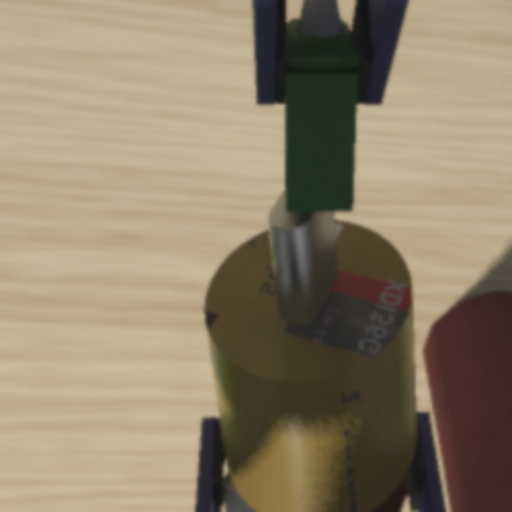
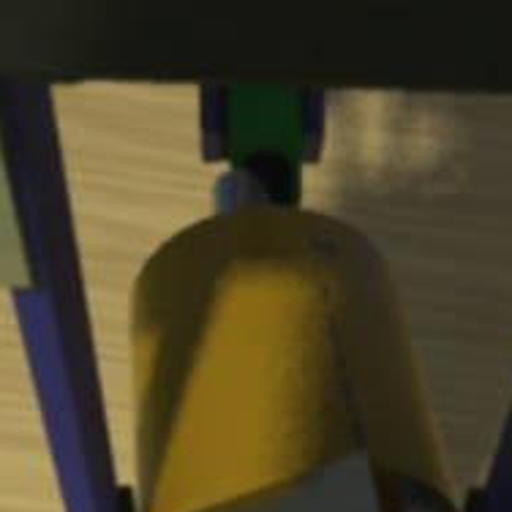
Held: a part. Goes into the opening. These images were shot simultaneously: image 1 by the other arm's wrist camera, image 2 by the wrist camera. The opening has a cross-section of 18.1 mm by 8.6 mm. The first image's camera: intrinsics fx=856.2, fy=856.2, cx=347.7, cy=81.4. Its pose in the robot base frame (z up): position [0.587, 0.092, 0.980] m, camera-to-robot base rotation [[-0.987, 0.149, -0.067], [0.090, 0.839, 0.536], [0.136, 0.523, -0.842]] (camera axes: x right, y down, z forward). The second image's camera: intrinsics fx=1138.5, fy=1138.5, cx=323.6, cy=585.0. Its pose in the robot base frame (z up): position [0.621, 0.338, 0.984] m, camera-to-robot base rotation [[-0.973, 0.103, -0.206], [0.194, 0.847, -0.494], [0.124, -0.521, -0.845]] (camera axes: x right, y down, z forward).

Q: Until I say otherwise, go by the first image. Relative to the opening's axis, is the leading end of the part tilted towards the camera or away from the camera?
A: Towards
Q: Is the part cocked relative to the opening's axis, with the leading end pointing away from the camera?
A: No
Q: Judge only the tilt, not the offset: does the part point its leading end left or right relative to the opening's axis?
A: Left
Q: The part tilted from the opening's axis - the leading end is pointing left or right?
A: Left
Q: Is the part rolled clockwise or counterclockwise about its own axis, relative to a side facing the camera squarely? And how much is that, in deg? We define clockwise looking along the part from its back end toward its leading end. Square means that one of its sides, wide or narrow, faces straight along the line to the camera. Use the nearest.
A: 27° counterclockwise
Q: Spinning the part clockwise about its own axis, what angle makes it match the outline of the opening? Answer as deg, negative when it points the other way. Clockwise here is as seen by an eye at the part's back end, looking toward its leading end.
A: 26
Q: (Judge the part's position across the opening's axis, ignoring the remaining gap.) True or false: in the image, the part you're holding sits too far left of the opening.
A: True
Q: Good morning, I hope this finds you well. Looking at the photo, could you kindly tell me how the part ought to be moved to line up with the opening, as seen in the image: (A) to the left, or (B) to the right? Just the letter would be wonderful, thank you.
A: B
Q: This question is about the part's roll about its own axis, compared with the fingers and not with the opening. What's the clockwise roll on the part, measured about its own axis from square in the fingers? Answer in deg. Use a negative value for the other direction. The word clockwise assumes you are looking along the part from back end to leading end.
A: -25
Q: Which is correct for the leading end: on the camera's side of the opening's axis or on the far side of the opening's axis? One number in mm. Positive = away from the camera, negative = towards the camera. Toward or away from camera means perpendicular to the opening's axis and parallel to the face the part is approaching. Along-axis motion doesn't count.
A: -0.2
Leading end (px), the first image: [300, 198]
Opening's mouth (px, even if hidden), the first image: [316, 186]
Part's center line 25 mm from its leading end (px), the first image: [309, 295]
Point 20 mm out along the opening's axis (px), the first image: [315, 282]
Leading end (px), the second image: [248, 209]
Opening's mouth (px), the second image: [266, 203]
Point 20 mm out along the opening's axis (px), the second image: [271, 265]
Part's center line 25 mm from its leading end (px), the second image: [267, 323]
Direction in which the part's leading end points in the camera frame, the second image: [-0.14, -0.85, 0.50]
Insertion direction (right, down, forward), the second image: [-0.07, -0.71, 0.70]
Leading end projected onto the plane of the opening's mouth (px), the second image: [248, 202]
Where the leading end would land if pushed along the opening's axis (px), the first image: [300, 186]
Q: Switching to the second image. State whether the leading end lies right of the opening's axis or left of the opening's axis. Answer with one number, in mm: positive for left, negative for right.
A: 2.9
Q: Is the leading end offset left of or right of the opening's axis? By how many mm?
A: 2.9 mm left
